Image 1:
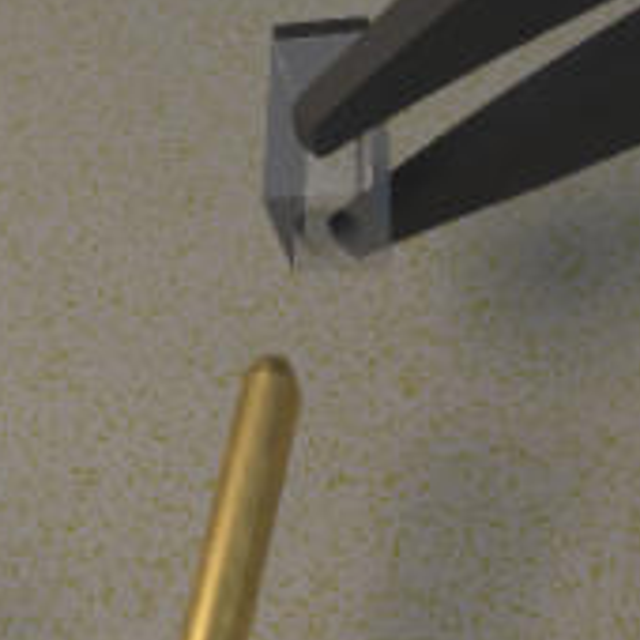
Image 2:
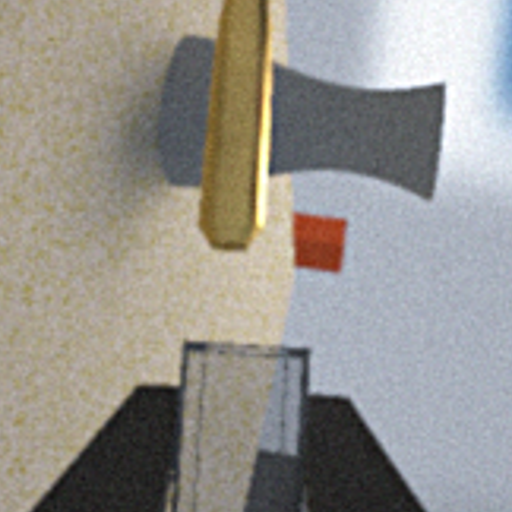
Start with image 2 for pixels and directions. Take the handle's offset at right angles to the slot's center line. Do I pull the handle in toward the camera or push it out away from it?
Pull it in toward the camera, 8.2 mm.
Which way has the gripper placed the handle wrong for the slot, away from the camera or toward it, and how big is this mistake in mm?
Away from the camera, 8.2 mm.
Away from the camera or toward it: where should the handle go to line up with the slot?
Toward it
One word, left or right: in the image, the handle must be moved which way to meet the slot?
right
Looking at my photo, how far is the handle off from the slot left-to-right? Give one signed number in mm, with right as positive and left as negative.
-4.4 mm
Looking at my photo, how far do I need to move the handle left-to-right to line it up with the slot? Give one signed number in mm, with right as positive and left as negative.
+4.4 mm
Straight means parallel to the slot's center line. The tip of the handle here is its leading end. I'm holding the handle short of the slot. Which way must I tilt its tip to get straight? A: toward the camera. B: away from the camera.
B
